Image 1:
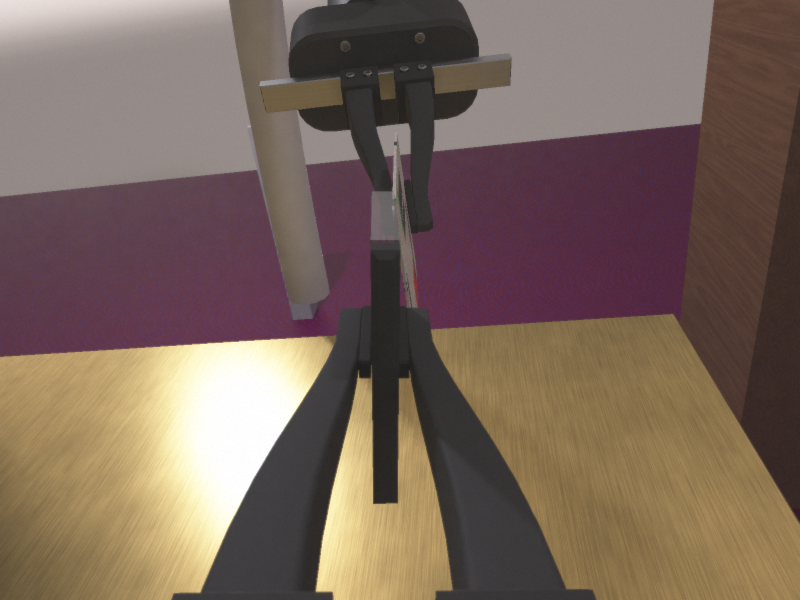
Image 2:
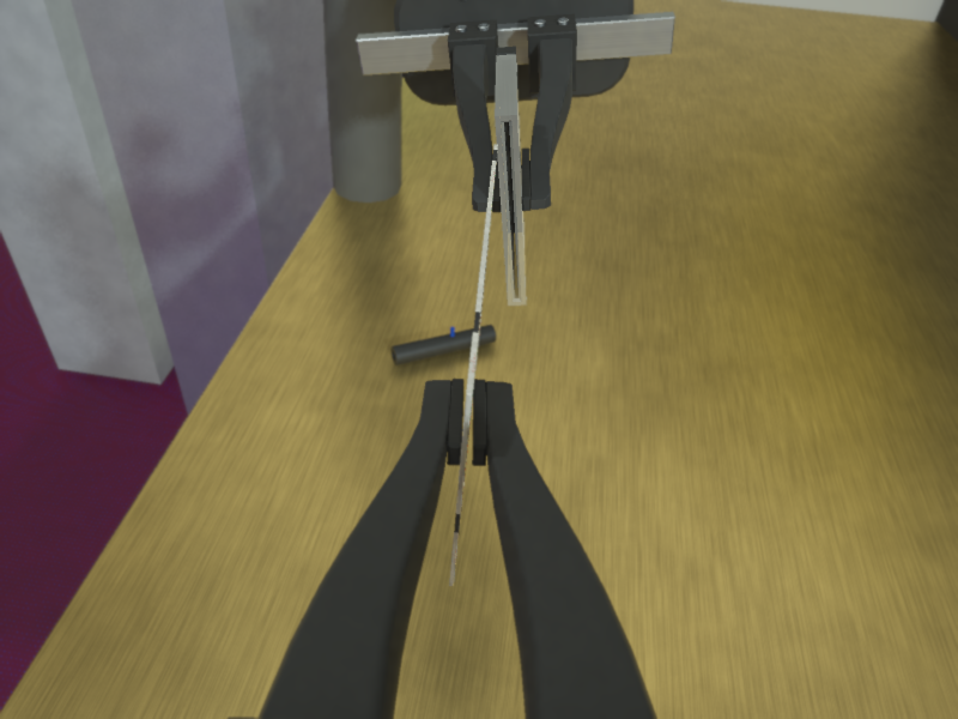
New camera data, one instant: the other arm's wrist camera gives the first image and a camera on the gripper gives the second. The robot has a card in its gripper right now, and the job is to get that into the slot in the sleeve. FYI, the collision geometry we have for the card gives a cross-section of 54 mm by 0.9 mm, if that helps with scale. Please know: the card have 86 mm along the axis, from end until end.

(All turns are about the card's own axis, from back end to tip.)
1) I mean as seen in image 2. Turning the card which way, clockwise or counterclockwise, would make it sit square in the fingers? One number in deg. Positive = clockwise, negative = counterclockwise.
-3
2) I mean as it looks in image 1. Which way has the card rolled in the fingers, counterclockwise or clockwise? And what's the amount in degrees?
3° counterclockwise
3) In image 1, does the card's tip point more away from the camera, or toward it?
toward
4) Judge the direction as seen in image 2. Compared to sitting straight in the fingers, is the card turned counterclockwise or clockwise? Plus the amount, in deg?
3° clockwise
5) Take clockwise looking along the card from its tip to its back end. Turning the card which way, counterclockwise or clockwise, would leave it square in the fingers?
clockwise
